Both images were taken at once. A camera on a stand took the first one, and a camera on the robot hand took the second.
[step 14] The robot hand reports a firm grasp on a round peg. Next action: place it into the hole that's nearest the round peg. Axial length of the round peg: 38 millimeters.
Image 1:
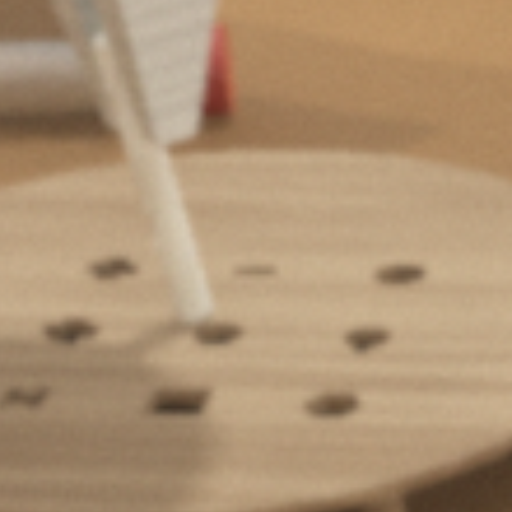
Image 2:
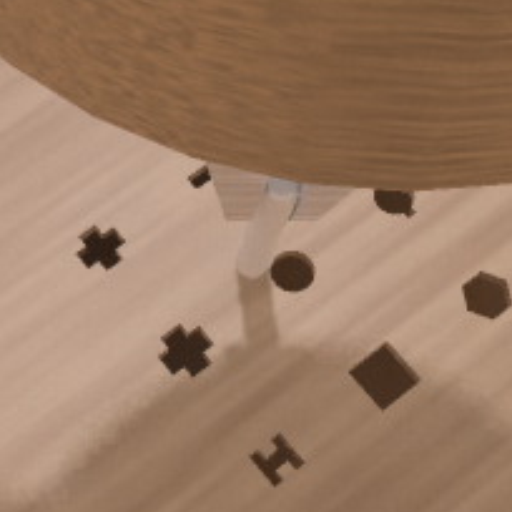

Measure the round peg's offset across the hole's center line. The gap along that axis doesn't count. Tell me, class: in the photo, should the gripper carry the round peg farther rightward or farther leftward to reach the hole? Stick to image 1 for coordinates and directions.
It should carry it farther rightward.
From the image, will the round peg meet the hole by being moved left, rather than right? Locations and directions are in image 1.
No
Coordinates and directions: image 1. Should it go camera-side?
Yes.
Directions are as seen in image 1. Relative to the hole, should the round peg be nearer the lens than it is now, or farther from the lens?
Nearer
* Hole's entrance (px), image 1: (217, 334)
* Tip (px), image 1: (196, 315)
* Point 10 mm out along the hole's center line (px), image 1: (208, 257)
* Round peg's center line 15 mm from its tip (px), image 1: (163, 209)
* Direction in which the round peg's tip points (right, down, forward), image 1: [0.14, 0.77, 0.62]
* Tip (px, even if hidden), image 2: (251, 263)
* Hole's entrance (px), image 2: (292, 271)
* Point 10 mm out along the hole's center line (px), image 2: (301, 240)
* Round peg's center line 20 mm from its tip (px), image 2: (265, 225)
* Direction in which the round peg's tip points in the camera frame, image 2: [0.00, 0.15, 0.99]
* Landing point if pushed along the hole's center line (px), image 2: (251, 264)
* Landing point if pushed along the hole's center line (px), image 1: (196, 318)
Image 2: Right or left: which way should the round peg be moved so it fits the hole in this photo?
right
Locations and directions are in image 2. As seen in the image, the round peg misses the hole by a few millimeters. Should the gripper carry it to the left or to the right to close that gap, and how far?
To the right, 6 mm
